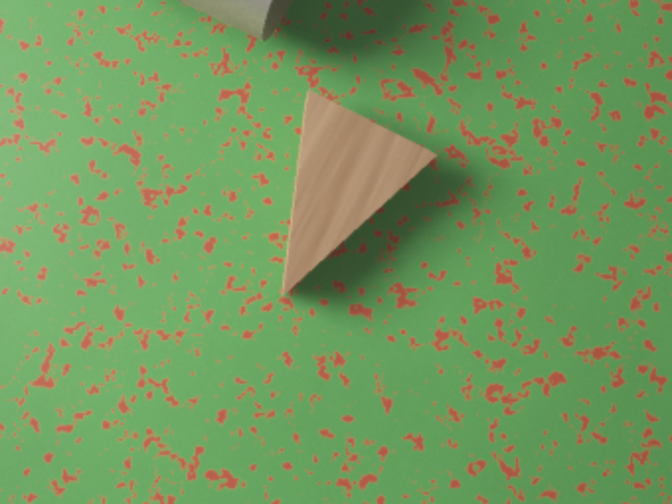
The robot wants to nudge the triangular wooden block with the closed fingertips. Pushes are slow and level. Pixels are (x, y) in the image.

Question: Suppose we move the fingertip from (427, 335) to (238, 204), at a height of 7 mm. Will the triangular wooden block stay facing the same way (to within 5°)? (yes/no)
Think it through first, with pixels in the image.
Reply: In the image, it goes mostly left.
The center of mass is at (340, 183).
The push's line passes below the center of mass.
Pushing left, below the center of mass, turns it clockwise.
Answer: no
